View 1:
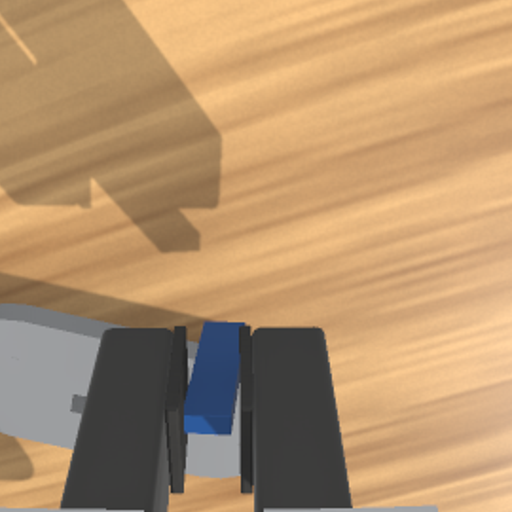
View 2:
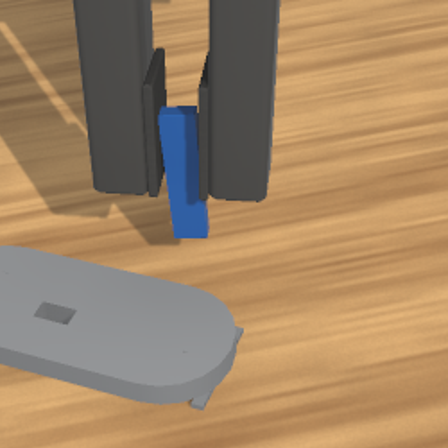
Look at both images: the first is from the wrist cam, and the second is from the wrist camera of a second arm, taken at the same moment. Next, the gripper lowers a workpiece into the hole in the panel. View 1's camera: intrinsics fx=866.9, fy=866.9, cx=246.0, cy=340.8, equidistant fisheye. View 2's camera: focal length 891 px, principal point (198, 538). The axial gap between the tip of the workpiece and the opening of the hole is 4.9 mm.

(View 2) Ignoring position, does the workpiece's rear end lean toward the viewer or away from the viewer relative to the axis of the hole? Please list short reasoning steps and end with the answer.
If it were straight, the workpiece would be seen about 52° from end-on
It's seen about 57° from end-on
Its rear end leans 57 - 52 = 5° away from the viewer, so its tip points toward the viewer
Answer: away
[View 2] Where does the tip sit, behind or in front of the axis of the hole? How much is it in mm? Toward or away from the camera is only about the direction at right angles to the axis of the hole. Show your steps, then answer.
View 2: tip at (192, 233), hole at (55, 313)
View 1: tip at (225, 330), hole at (92, 407)
Let g be the gap along the axis, d the offset away from view 2's camera, and s the offset to the right in view 2
s ≈ 36.3 mm
In view 2 it looks 11.7 mm out along the axis: 0.75 g + 0.66 d - 0.07 s = 11.7
In view 1 it looks -21.2 mm out along the axis: 0.67 g - 0.63 d - 0.4 s = -21.2
Solving: g = 5.0 mm, d = 15.9 mm
Answer: 15.9 mm behind
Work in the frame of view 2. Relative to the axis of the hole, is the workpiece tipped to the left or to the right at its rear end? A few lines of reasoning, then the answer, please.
Tip at (192, 233)
30 mm back along its center line: (177, 115)
If it were straight, that would be at (184, 121)
The difference has a component of 5.0 px to the left
At about 4.48 px/mm, that's 5.0 / 4.48 = 1.1 mm
Its rear end leans asin(1.1 / 30) = 2° that way, so its tip points to the right
Answer: left
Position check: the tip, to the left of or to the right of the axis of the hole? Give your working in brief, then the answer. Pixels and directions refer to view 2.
Tip at (192, 233), hole at (55, 313)
Gap along the axis ≈ 4.9 mm
Pushed straight in, it lands at (193, 249)
Its miss has a component of 146.0 px to the right
Scale that way ≈ 4.02 px/mm
Offset = 146.0 / 4.02 = 36.3 mm
Answer: right
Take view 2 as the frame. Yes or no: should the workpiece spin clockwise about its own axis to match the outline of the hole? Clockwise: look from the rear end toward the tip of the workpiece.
yes
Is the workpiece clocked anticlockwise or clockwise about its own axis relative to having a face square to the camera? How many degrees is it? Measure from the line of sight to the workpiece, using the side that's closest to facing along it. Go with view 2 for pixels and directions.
11° clockwise
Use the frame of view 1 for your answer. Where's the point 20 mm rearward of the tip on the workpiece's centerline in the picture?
(214, 387)
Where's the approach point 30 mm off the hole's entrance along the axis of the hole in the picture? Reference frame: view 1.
(69, 504)
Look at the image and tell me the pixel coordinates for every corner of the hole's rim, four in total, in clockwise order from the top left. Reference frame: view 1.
(73, 393), (114, 403), (110, 420), (70, 411)
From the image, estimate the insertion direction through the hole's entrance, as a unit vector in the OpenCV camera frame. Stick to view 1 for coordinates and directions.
[0.02, -0.59, 0.81]
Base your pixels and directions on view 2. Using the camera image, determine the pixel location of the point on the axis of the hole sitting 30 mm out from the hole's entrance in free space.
(29, 207)
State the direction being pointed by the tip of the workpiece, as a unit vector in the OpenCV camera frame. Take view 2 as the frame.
[0.10, 0.61, 0.79]
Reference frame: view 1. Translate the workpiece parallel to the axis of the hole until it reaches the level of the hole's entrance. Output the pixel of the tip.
(226, 316)
